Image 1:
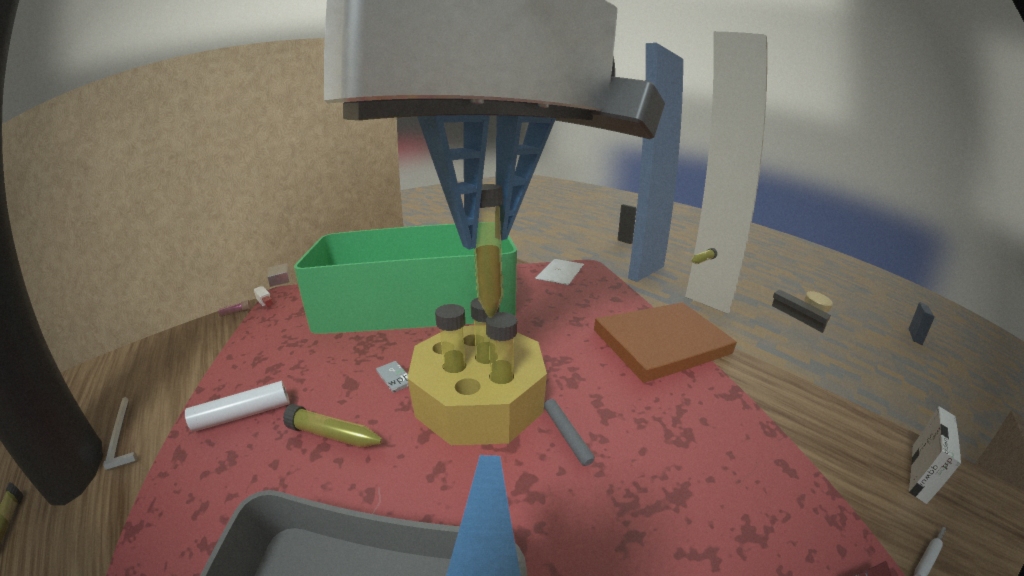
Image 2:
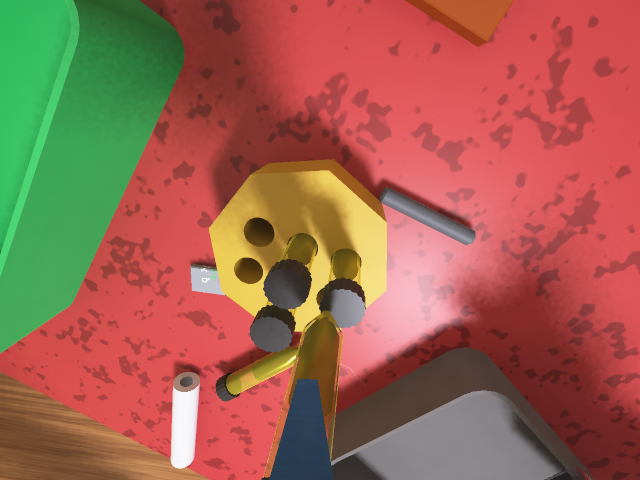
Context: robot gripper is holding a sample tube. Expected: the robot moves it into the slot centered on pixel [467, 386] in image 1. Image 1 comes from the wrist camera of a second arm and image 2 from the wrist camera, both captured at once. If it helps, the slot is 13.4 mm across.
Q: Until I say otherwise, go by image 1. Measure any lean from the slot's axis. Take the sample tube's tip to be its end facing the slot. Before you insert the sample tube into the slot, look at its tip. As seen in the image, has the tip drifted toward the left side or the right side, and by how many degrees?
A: The right side, 2 degrees

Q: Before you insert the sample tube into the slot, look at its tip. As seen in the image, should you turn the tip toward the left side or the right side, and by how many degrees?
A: The left side, 2 degrees

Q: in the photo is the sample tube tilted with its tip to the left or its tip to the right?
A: right

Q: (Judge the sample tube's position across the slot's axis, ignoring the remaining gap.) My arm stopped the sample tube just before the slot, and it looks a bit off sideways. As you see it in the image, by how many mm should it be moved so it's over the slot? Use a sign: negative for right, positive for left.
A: +13 mm

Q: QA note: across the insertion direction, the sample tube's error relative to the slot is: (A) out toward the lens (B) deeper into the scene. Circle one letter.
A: B

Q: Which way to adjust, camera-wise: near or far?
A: Near.
